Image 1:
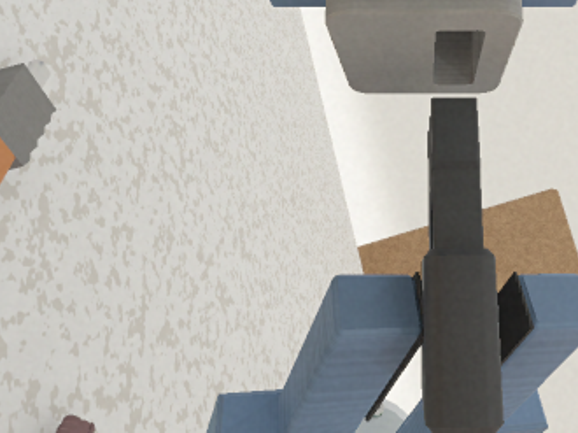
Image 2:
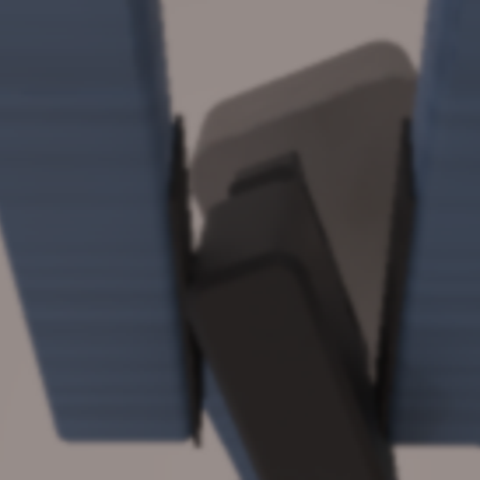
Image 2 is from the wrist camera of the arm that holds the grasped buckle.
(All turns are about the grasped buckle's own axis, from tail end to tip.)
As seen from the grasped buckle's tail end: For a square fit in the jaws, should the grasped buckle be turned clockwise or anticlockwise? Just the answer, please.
Clockwise

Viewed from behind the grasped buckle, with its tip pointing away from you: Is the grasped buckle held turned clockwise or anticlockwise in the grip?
Anticlockwise

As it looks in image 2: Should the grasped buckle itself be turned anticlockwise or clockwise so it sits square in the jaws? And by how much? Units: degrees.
21° clockwise

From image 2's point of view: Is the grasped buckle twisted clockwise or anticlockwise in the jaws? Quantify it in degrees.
21° anticlockwise
